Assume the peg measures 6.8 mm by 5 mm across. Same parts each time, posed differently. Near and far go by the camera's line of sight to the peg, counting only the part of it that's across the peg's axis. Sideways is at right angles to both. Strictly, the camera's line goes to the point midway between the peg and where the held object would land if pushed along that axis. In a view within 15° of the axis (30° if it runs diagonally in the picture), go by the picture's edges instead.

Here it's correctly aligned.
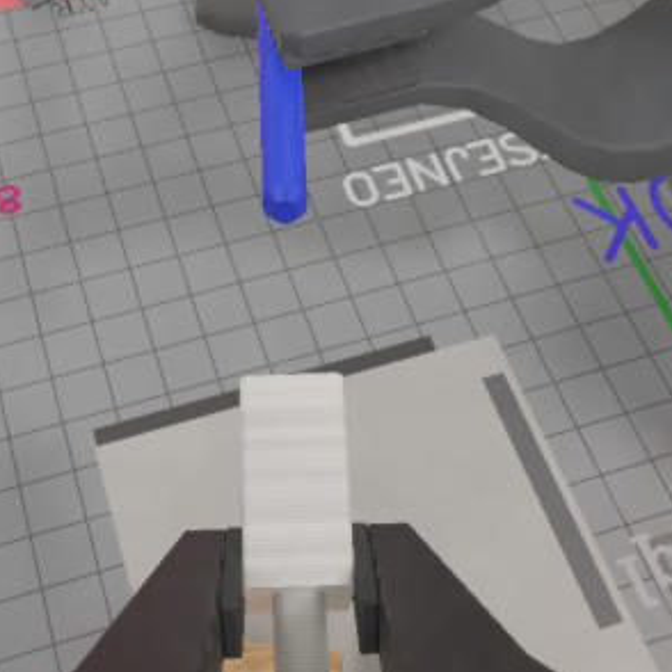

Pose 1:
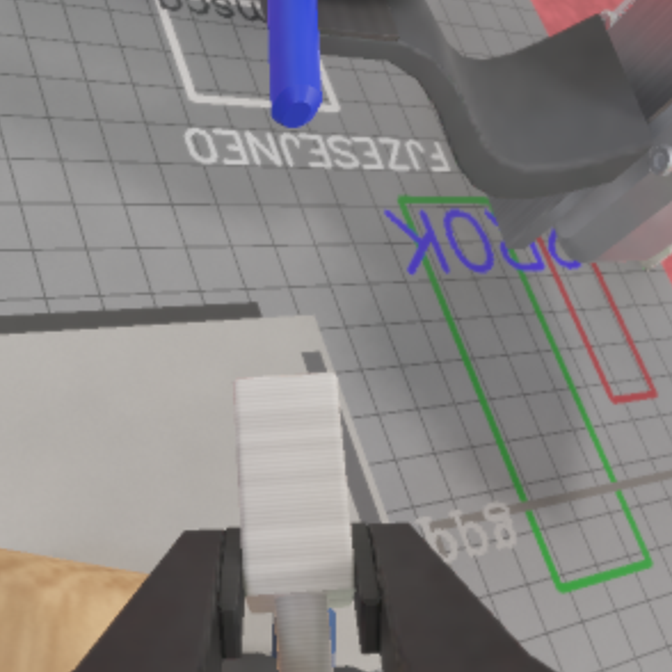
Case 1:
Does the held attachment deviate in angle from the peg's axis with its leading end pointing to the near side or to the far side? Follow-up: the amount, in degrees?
Near side, 3°
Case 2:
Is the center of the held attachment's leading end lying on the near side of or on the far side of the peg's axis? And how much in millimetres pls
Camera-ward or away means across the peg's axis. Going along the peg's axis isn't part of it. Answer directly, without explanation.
Far side, 4 mm
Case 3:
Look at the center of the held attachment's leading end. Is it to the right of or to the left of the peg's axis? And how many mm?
Left, 2 mm

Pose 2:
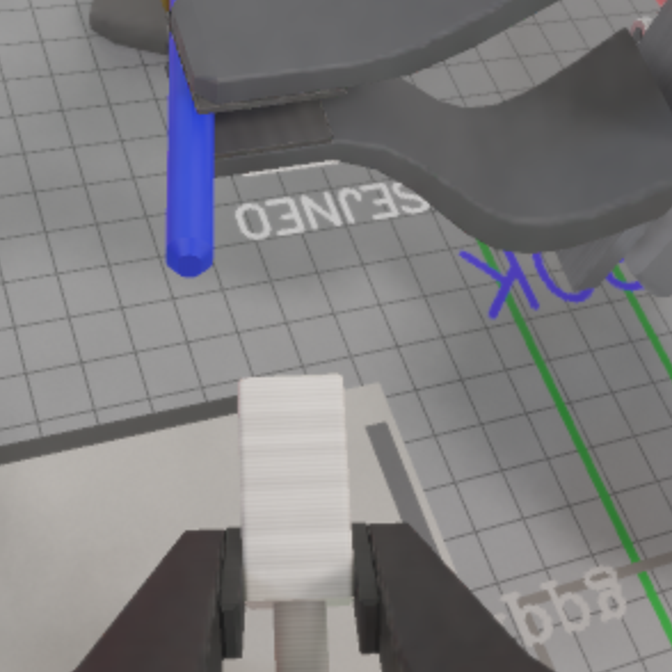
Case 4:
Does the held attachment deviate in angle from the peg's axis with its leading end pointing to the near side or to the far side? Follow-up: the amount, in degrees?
Near side, 8°
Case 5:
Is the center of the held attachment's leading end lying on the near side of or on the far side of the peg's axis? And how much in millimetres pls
Far side, 1 mm
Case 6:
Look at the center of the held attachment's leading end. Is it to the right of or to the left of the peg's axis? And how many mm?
Right, 10 mm

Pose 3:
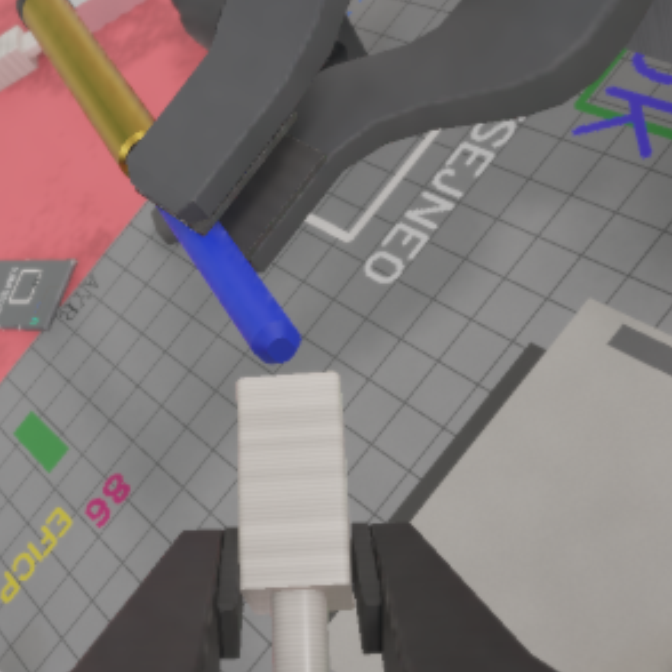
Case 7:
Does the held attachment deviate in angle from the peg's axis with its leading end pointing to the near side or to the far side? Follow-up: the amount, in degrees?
Near side, 7°
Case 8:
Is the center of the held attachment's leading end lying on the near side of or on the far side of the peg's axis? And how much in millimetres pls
0 mm
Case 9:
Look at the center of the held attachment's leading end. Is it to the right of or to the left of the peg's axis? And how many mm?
Left, 2 mm

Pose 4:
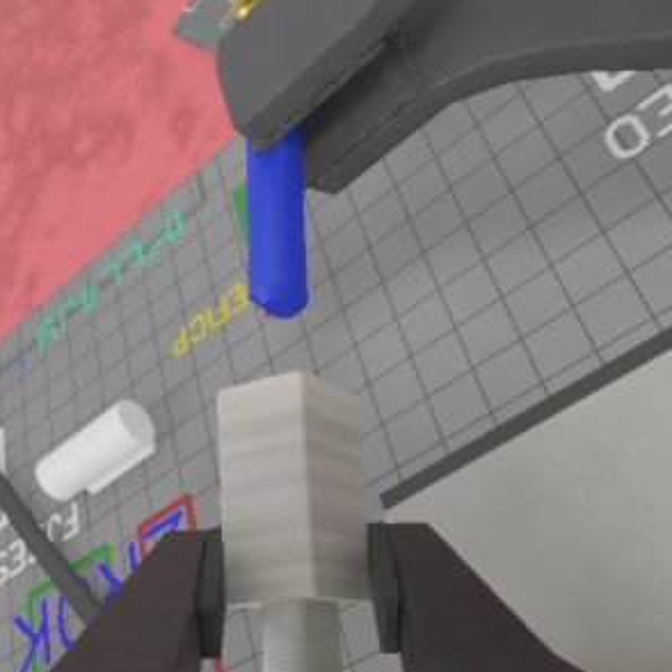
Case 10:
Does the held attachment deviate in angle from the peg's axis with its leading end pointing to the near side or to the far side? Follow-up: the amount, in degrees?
Near side, 7°
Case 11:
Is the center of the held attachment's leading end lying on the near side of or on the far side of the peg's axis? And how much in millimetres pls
Far side, 1 mm
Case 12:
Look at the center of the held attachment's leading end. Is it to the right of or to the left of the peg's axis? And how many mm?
Right, 1 mm
